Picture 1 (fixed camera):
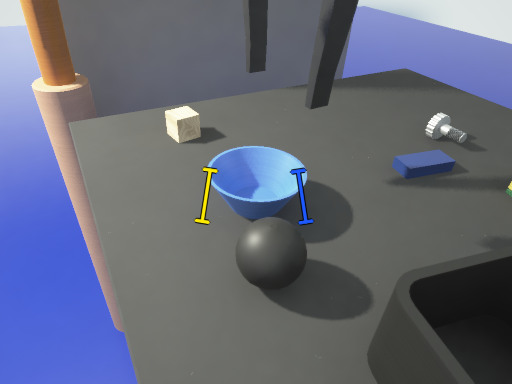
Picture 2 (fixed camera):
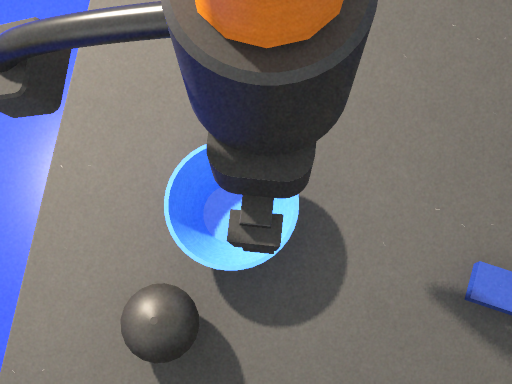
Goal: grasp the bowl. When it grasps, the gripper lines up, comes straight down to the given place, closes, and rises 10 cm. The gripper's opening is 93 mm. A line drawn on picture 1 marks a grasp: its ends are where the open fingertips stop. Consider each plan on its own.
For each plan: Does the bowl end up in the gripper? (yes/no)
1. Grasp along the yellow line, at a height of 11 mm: no
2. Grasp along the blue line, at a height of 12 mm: no
